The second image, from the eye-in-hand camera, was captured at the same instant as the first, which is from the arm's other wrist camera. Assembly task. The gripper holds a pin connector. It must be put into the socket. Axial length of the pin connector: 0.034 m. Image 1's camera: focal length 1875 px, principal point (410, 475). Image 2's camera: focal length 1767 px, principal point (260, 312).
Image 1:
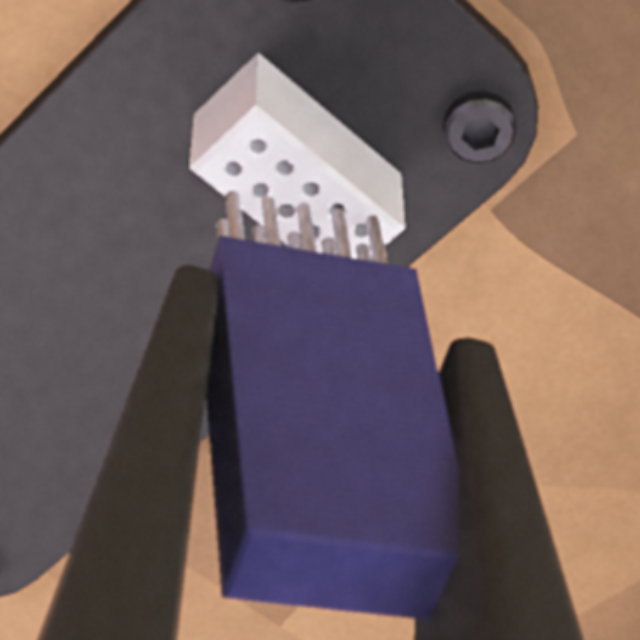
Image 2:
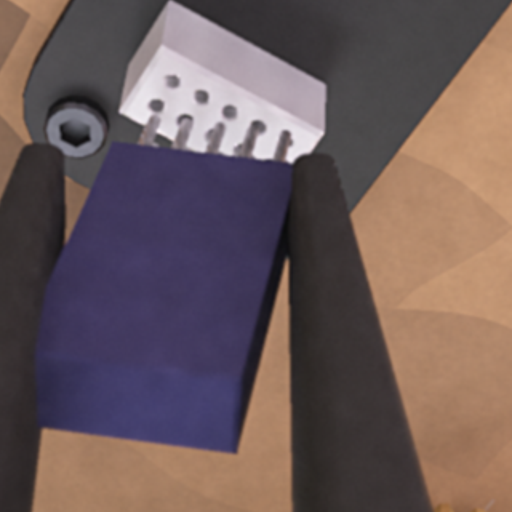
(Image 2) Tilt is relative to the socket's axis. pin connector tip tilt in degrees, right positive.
6.3

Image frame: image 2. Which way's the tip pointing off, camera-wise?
Away from the camera.

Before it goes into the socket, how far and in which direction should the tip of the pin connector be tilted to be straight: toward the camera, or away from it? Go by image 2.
2.5° toward the camera

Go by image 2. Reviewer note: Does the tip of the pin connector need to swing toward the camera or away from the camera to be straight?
The tip needs to swing 2.5° toward the camera.

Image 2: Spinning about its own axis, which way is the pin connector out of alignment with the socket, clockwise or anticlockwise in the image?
It's out anticlockwise.

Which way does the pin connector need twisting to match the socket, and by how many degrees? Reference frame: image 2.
Clockwise, 28.0°
